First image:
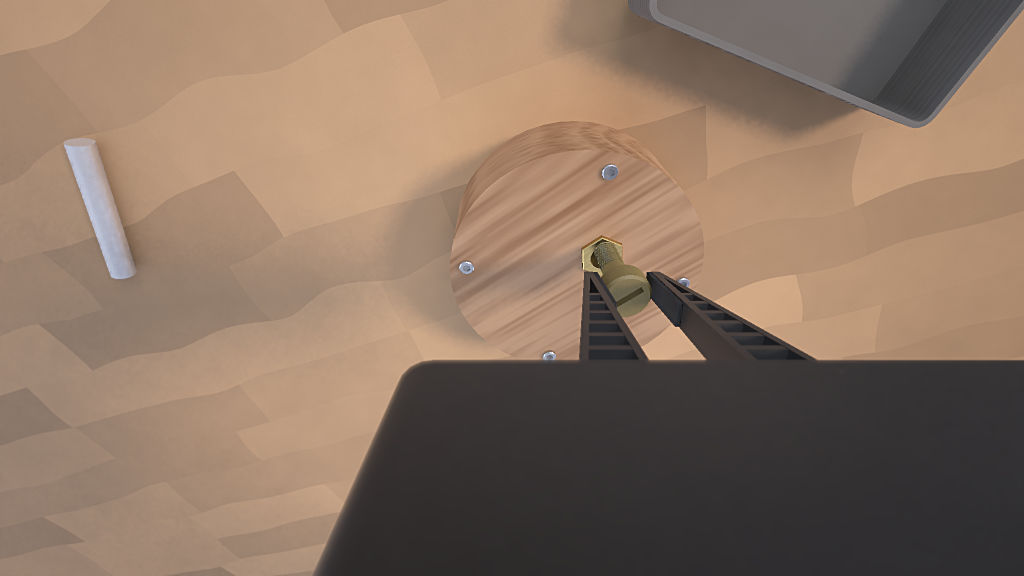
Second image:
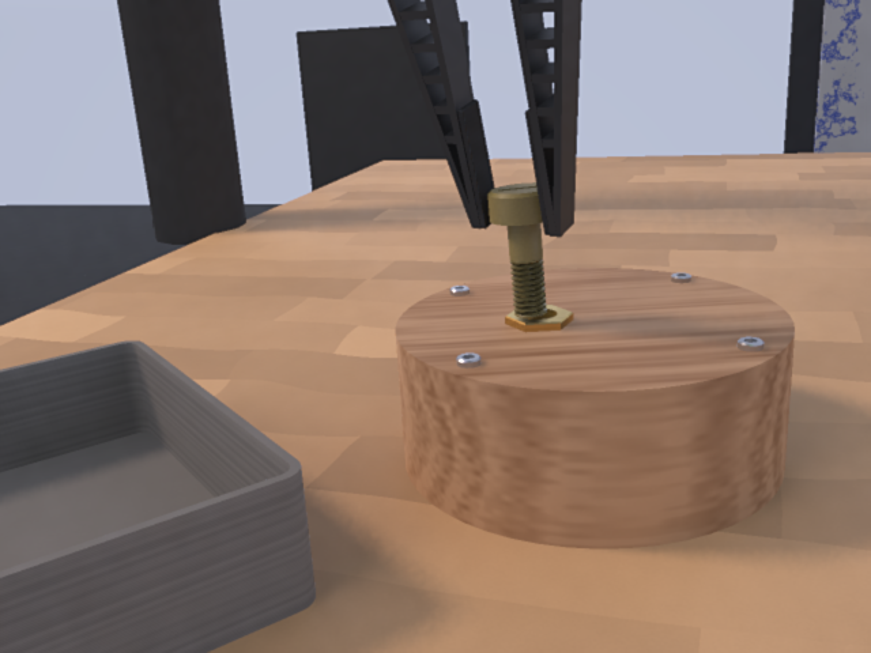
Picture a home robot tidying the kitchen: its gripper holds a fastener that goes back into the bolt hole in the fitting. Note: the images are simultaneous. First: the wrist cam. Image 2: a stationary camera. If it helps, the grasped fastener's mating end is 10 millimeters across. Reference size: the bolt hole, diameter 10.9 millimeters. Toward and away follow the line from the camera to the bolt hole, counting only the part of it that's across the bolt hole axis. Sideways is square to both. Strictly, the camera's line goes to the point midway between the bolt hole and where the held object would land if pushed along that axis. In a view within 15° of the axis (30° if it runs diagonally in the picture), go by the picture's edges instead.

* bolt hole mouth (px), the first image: (602, 258)
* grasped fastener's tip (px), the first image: (605, 251)
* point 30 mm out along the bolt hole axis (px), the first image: (616, 296)
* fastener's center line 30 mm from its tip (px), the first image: (622, 288)
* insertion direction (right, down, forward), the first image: [-0.01, -0.55, 0.83]
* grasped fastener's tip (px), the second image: (530, 313)
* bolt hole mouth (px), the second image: (539, 313)
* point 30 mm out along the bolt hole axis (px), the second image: (536, 214)
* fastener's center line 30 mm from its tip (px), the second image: (523, 213)
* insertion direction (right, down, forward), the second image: [0.06, 0.95, 0.31]
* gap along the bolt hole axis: 1 mm
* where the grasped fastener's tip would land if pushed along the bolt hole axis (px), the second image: (530, 317)
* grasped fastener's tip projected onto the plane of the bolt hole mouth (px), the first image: (604, 249)
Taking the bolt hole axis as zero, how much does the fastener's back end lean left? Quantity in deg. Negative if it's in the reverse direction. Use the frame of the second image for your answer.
+3
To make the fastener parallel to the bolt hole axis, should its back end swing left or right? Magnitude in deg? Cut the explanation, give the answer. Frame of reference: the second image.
right, 3 degrees
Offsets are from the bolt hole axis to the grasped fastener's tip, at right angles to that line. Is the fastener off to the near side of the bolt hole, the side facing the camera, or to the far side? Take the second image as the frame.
near
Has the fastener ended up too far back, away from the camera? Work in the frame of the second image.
No
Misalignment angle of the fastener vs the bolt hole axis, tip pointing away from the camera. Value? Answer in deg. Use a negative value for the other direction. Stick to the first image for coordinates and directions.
0
